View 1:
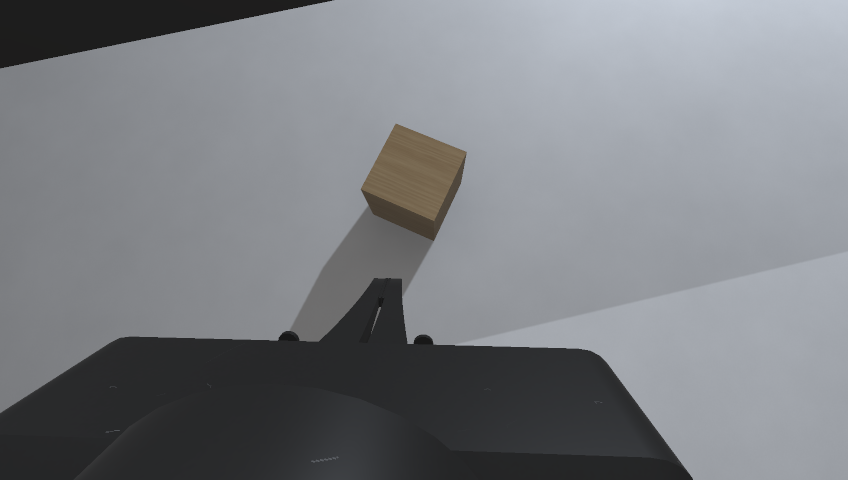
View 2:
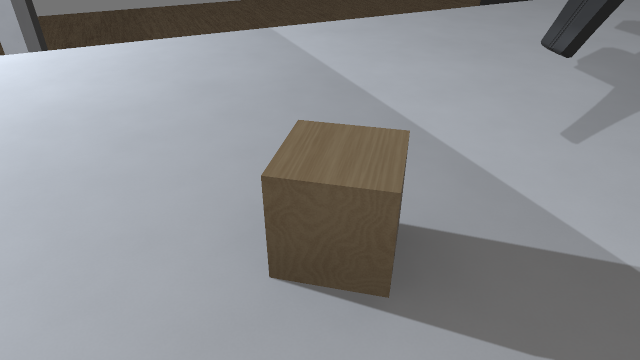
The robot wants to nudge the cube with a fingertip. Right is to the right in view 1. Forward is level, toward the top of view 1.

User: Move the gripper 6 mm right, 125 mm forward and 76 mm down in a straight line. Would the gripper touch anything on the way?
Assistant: Yes.
